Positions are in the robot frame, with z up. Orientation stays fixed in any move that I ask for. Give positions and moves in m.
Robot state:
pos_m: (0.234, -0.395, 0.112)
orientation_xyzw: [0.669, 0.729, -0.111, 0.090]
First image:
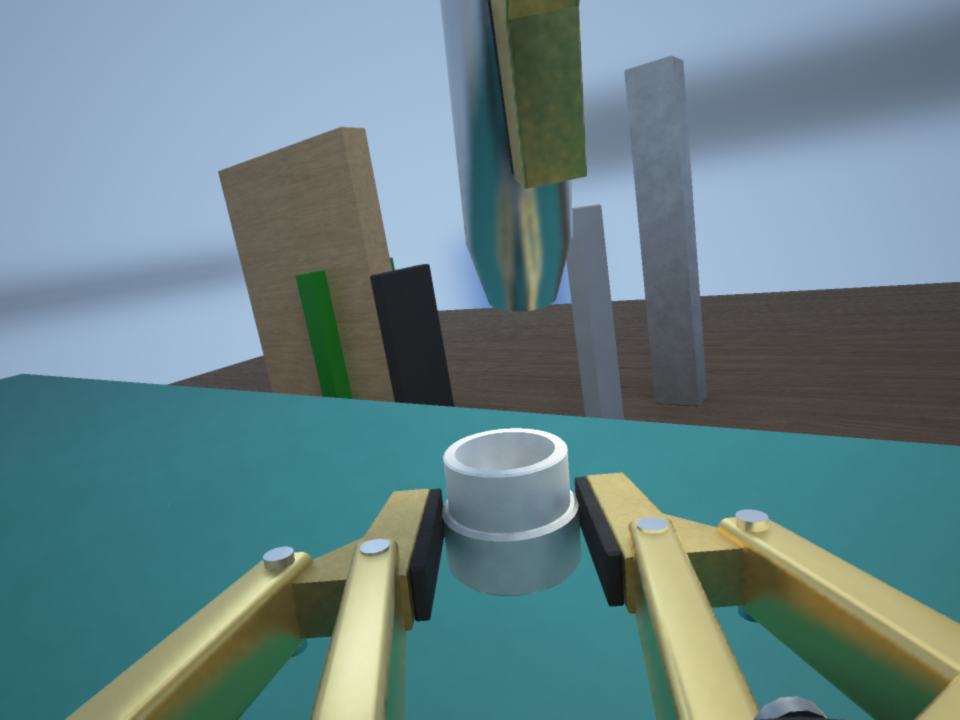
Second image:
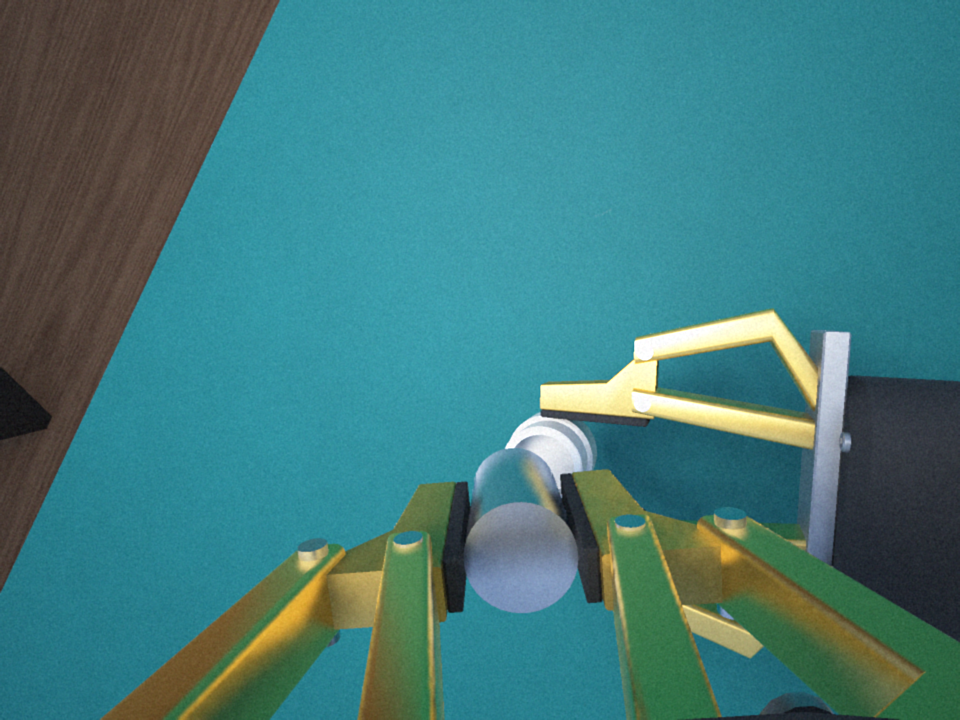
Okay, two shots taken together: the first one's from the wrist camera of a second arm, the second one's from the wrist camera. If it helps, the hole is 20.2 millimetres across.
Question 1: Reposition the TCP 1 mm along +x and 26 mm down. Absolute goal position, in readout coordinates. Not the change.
(0.235, -0.395, 0.086)
